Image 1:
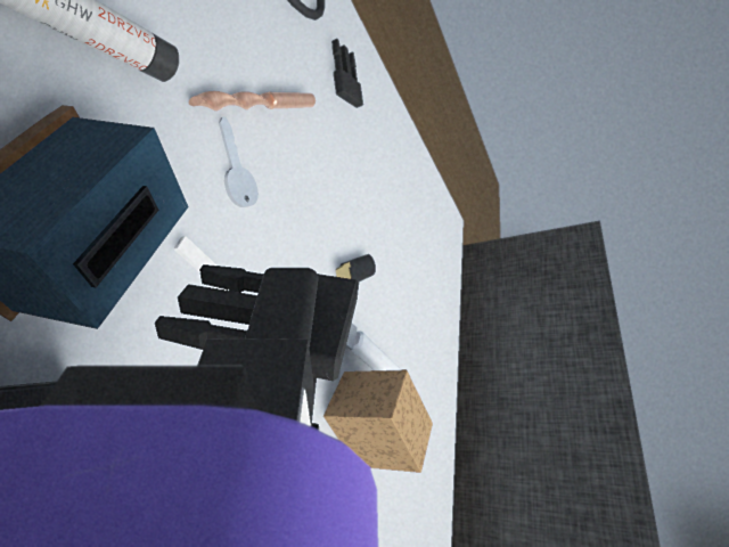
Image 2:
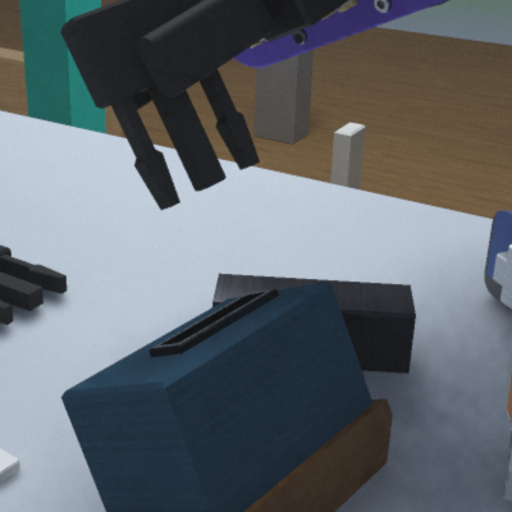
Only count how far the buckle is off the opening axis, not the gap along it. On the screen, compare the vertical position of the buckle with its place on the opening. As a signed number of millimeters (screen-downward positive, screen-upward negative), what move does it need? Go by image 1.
-15.6 mm

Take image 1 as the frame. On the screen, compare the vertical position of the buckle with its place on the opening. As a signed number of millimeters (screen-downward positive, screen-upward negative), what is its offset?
+15.6 mm

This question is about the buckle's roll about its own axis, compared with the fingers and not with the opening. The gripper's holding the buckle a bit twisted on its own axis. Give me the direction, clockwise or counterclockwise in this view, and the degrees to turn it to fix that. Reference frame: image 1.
Counterclockwise, 6°

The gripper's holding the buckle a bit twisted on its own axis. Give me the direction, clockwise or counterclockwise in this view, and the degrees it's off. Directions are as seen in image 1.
Clockwise, 6°

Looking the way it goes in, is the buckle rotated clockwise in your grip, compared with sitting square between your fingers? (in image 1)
Yes

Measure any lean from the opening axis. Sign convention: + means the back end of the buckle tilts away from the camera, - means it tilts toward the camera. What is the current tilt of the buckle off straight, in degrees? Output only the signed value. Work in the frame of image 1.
+5

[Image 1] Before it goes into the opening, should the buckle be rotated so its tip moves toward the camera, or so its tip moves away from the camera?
It should be rotated so its tip moves away from the camera.

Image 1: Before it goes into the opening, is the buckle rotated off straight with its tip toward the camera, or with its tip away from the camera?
It's rotated with its tip toward the camera.

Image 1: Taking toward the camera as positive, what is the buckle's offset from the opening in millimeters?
7.2 mm

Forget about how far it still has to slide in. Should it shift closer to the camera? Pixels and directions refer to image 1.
No

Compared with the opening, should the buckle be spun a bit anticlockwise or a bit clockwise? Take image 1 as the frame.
anticlockwise

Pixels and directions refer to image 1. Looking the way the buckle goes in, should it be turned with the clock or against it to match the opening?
Against it
